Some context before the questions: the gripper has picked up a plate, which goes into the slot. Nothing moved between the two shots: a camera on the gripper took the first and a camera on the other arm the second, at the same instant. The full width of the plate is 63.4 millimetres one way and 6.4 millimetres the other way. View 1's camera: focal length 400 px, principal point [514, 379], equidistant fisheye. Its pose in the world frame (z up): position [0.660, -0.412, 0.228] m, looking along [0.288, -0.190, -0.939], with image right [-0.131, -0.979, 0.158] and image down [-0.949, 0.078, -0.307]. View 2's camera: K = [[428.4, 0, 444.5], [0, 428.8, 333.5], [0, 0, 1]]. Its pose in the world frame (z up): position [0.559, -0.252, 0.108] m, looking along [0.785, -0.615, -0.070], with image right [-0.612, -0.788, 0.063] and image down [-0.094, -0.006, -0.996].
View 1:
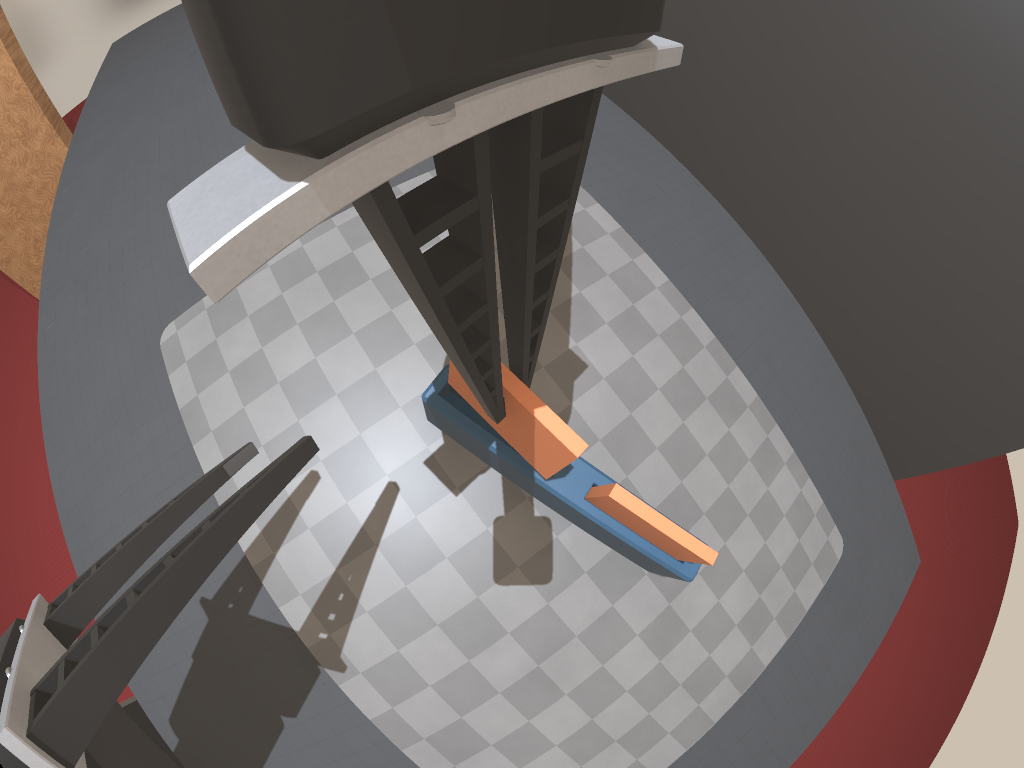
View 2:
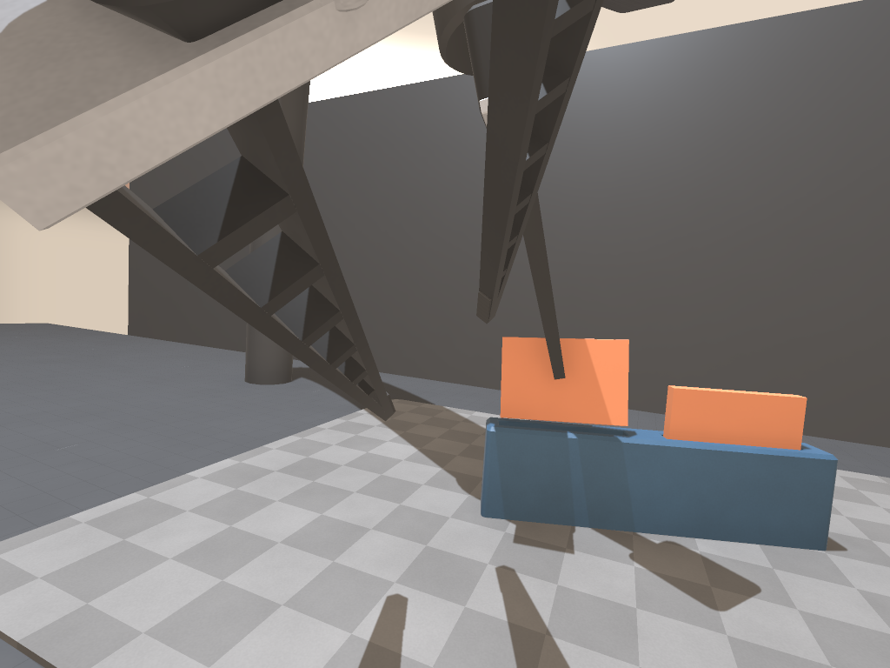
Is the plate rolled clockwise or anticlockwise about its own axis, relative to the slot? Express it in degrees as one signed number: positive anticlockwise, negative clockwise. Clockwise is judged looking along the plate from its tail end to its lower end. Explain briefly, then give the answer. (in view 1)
Across its lower end, its midline runs from [453, 378] to [550, 474]
Matched to the slot, that would run from [445, 386] to [557, 465]
So it's rolled about 10° clockwise
Final answer: -10
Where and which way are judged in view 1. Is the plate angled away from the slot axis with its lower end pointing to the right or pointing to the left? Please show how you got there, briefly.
Lower end at [500, 426]
30 mm back along its center line: [512, 402]
If it were straight, that would be at [510, 410]
The difference has a component of 2.0 px to the right
At about 2.57 px/mm, that's 2.0 / 2.57 = 0.8 mm
Its tail end leans asin(0.8 / 30) = 2° that way, so its lower end points to the left
Final answer: Left
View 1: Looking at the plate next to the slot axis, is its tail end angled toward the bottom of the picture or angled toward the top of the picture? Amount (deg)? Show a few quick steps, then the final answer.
Lower end at [500, 426]
30 mm back along its center line: [512, 402]
If it were straight, that would be at [510, 410]
The difference has a component of 8.1 px toward the top of the picture
At about 2.52 px/mm, that's 8.1 / 2.52 = 3.2 mm
Its tail end leans asin(3.2 / 30) = 6° that way, so its lower end points toward the bottom of the picture
Final answer: Up, 6 deg
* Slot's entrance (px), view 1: [500, 428]
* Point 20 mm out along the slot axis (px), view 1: [506, 419]
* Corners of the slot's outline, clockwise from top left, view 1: [449, 380], [562, 461], [552, 476], [438, 394]
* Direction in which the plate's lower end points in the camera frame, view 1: [-0.18, 0.41, 0.90]
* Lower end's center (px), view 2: [561, 421]
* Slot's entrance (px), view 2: [561, 427]
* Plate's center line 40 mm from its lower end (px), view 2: [563, 344]
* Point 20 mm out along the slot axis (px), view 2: [564, 390]
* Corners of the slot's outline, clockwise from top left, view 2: [498, 420], [623, 430], [628, 435], [499, 424]
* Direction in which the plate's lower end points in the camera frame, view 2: [-0.03, 1.00, -0.04]
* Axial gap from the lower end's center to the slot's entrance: 3.6 mm
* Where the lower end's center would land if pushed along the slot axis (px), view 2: [561, 427]
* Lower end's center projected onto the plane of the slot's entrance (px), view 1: [499, 427]
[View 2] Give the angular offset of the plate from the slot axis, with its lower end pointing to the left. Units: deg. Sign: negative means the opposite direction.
-3
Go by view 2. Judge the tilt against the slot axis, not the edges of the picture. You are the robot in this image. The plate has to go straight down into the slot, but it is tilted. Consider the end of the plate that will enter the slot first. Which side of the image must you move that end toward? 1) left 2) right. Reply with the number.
1
